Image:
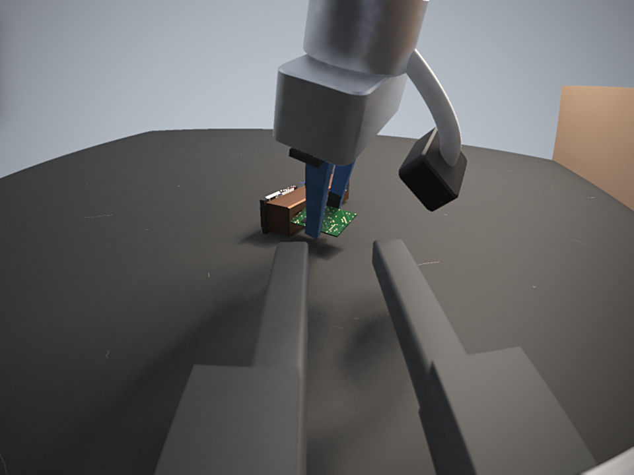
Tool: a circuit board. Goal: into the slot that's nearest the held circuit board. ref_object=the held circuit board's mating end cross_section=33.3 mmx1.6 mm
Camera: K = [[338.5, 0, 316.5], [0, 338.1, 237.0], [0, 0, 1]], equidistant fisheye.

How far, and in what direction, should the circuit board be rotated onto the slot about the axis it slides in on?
17 degrees clockwise
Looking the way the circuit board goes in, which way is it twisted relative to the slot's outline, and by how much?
Counterclockwise, 17°
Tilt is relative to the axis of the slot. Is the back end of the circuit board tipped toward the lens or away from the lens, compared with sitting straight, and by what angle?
Toward the lens, 5°
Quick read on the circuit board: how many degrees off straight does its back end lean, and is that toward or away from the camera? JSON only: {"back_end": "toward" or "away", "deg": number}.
{"back_end": "toward", "deg": 5}
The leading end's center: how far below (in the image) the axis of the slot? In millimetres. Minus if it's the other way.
1.9
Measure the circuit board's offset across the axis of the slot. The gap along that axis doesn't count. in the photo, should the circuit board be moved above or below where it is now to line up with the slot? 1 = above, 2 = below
1
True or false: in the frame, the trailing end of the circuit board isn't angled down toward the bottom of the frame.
False
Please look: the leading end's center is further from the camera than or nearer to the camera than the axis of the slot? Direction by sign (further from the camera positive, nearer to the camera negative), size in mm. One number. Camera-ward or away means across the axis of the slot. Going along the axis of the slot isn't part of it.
-6.1
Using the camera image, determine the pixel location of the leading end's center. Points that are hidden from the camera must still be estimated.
[301, 212]
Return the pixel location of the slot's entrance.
[303, 210]
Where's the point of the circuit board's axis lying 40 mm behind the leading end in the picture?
[337, 222]
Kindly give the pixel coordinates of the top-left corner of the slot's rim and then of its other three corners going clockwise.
[293, 214], [312, 203], [312, 206], [293, 217]
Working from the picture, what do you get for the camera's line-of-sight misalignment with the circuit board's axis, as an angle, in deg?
55°
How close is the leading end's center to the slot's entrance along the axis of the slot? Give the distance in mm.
1.7 mm
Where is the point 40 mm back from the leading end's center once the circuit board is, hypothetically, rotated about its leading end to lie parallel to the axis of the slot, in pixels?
[340, 220]
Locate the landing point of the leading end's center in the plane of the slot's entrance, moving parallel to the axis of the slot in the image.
[299, 211]
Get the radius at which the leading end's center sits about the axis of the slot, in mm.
6.3 mm
